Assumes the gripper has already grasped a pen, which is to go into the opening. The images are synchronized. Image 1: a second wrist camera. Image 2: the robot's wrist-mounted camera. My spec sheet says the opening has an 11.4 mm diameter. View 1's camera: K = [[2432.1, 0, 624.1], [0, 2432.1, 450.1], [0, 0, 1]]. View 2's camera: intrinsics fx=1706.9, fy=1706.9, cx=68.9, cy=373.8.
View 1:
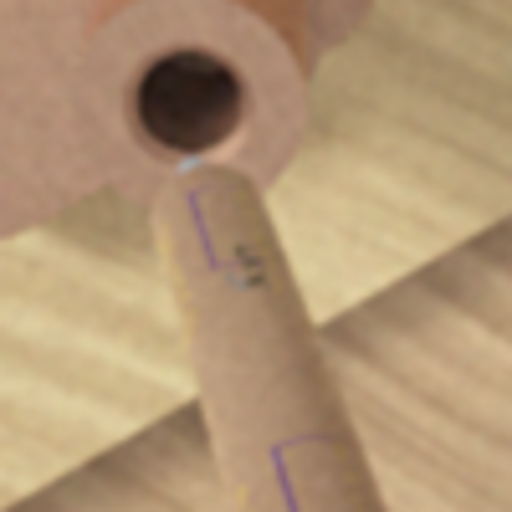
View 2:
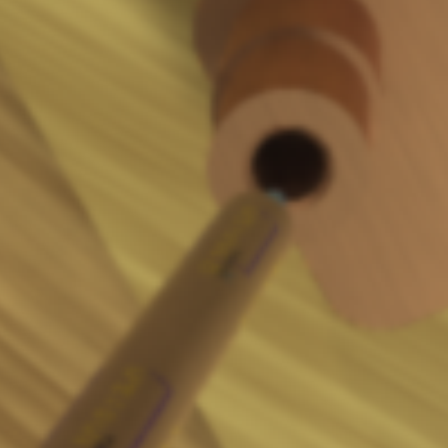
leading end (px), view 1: (190, 160)
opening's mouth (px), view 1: (189, 106)
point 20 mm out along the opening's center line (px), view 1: (179, 170)
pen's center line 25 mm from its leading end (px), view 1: (221, 251)
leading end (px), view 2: (278, 193)
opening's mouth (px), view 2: (288, 168)
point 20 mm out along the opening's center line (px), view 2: (282, 213)
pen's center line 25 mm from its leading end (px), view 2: (239, 251)
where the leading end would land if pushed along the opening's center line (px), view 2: (283, 162)
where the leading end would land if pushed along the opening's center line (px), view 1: (197, 114)

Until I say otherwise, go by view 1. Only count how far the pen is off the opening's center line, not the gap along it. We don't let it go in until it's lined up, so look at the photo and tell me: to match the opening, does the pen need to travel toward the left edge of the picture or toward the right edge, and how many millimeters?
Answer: Toward the left edge, 1.0 mm

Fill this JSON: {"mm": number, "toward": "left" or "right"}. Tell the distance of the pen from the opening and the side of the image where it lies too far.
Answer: {"mm": 1.0, "toward": "right"}

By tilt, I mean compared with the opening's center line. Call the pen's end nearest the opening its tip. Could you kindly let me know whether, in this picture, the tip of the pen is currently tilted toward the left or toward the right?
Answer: The tip is tilted toward the left.

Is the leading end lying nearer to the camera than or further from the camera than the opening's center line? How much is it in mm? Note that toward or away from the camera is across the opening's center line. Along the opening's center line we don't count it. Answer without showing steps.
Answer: 0.8 mm further

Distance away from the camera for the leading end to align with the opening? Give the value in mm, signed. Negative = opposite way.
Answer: -0.8
